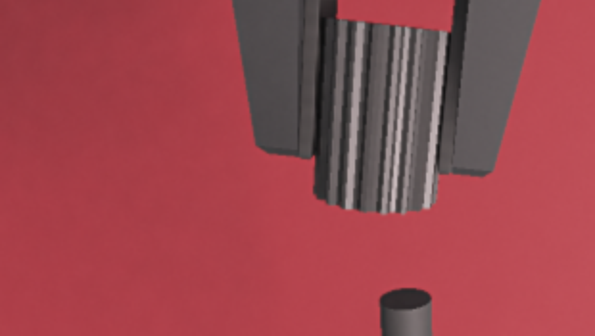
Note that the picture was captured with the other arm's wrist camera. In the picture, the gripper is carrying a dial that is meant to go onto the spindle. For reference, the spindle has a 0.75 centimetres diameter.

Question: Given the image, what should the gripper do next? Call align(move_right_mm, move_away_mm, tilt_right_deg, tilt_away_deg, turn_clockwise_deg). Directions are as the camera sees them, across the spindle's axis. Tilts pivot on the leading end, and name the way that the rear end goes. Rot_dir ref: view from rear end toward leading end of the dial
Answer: align(3.6, -0.8, -7, -1, 0)
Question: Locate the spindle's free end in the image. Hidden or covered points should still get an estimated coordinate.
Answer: [405, 298]
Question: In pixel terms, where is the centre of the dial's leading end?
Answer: [375, 196]
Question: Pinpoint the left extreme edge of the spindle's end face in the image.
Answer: [379, 300]
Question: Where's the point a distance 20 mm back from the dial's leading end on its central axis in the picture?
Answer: [386, 47]
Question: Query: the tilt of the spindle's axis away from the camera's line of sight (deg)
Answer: 65°
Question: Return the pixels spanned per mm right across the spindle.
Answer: 7.0
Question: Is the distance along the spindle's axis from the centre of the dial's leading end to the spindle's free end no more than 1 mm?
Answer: No
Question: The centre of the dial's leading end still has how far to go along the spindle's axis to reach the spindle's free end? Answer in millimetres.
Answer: 15.2 mm
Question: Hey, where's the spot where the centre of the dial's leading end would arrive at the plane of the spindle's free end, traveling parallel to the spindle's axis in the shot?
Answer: [380, 297]
